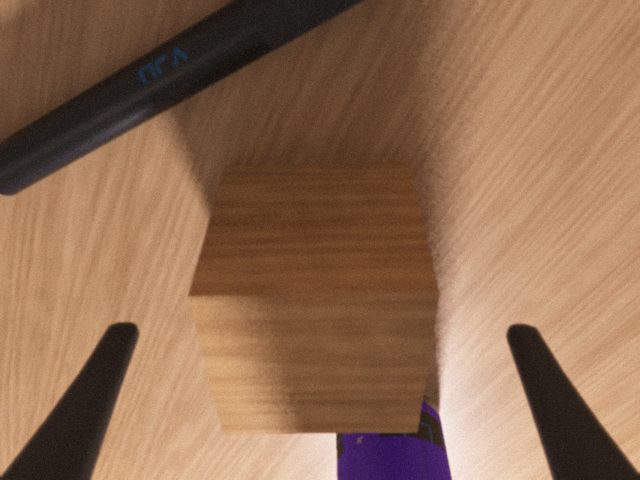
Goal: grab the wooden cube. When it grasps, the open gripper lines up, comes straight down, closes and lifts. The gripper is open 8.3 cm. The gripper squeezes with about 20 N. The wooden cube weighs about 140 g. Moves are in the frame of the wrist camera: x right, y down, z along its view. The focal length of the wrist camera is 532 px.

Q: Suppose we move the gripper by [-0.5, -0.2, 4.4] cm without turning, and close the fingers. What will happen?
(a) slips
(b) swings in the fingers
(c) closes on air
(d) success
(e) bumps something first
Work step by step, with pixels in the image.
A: Open fingertips: [170, 298] and [439, 300]
Their height above the table: 3.9 cm
Way in: clear.
The fingers overlap it by 2.3 cm from their tips.
Width at the pads: 6.1 cm
Once gripped, the pads press on it head-on.
Weight: about 140 g
Center of mass: [317, 295], 0.7 cm horizontally from the middle of where it's gripped
The pads can hold that.
Answer: d

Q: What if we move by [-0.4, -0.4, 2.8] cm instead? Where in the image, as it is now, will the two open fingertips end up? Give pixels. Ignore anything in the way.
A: [160, 299] and [458, 301]
